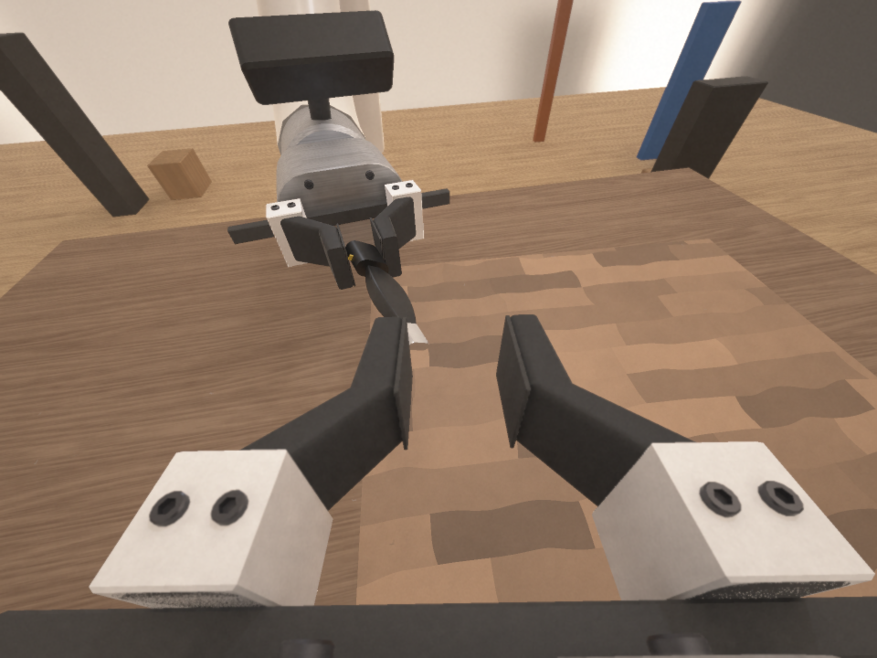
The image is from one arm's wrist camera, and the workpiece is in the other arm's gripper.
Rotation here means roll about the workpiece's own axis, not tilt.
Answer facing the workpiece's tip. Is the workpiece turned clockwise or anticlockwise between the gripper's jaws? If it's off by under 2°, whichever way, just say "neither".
Clockwise
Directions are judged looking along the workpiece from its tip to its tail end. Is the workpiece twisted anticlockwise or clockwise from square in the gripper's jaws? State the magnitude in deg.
Clockwise, 31°
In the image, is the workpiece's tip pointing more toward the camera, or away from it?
Toward
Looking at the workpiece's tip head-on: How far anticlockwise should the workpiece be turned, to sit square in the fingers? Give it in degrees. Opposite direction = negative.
31
